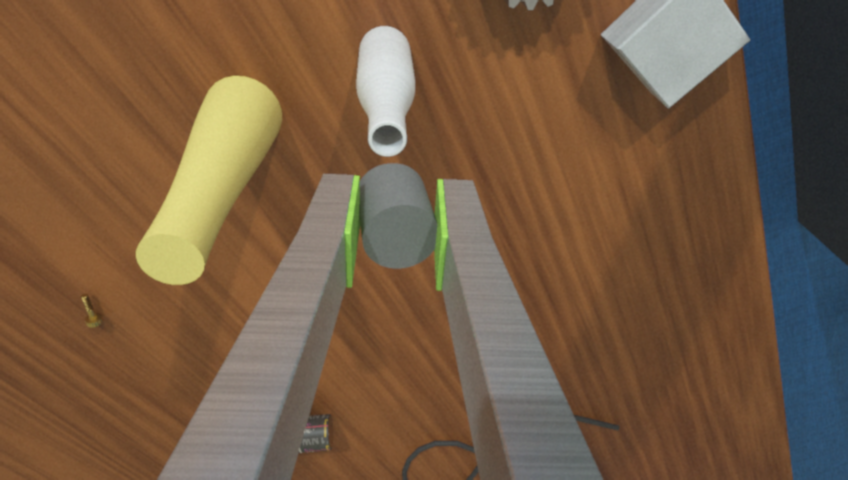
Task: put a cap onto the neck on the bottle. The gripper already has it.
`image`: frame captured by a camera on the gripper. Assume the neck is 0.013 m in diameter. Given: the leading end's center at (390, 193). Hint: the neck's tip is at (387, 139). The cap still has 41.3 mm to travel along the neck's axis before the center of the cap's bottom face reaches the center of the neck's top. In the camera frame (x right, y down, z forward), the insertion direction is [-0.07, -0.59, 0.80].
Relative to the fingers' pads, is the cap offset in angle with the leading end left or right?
Left
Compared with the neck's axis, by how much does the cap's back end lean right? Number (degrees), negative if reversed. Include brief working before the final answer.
Leading end at (390, 193)
20 mm back along its center line: (400, 235)
If it were straight, that would be at (391, 236)
The difference has a component of 8.9 px right
At about 4.14 px/mm, that's 8.9 / 4.14 = 2.1 mm
Its back end leans asin(2.1 / 20) = 6° that way, so its leading end points left
=> 6
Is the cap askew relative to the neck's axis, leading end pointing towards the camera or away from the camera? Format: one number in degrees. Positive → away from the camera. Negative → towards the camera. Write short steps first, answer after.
Leading end at (390, 193)
20 mm back along its center line: (400, 235)
If it were straight, that would be at (391, 236)
The difference has a component of 0.4 px towards the camera
At about 3.35 px/mm, that's 0.4 / 3.35 = 0.1 mm
Its back end leans asin(0.1 / 20) = 0° that way
=> 0
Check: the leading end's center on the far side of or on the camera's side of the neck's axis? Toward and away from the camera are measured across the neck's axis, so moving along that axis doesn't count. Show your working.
Leading end at (390, 193), neck at (387, 139)
Gap along the axis ≈ 41.3 mm
Pushed straight on, it lands at (388, 128)
Its miss has a component of 10.9 px towards the camera
Scale that way ≈ 2.75 px/mm
Offset = 10.9 / 2.75 = 4.0 mm
=> Camera's side
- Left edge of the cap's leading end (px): (355, 196)
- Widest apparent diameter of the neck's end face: 38 px
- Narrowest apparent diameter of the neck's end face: 35 px
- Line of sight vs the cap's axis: 32°
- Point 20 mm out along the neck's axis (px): (388, 168)
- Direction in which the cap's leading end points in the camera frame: [-0.17, -0.58, 0.80]
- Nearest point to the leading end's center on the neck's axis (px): (389, 205)
